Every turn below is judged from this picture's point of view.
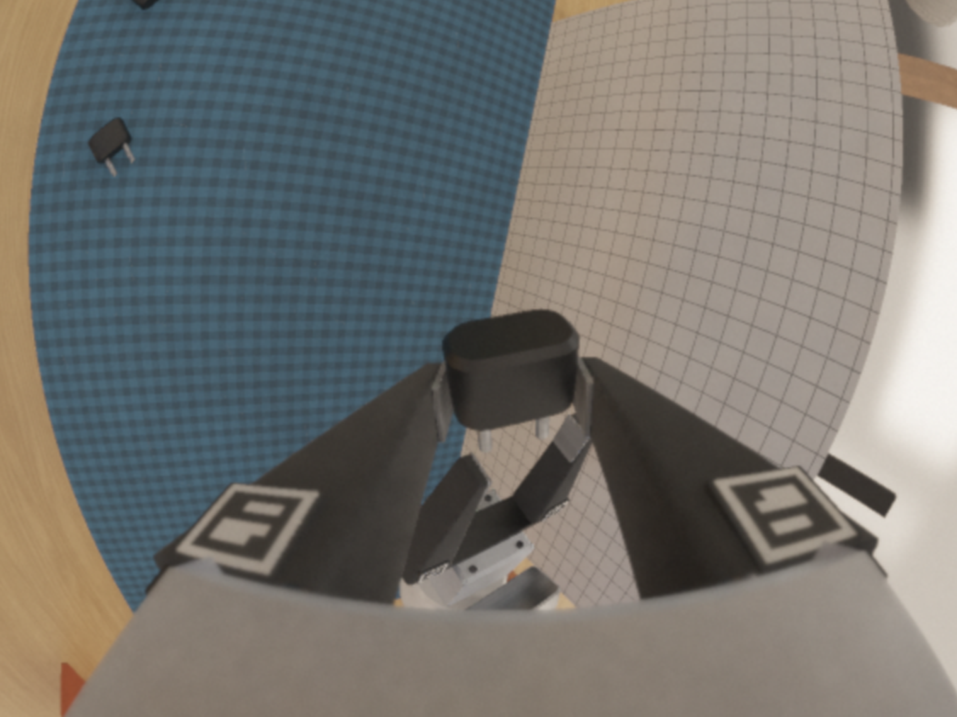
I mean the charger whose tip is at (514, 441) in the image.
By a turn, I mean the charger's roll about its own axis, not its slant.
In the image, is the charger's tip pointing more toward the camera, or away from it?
away

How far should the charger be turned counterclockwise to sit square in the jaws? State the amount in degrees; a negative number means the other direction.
-15
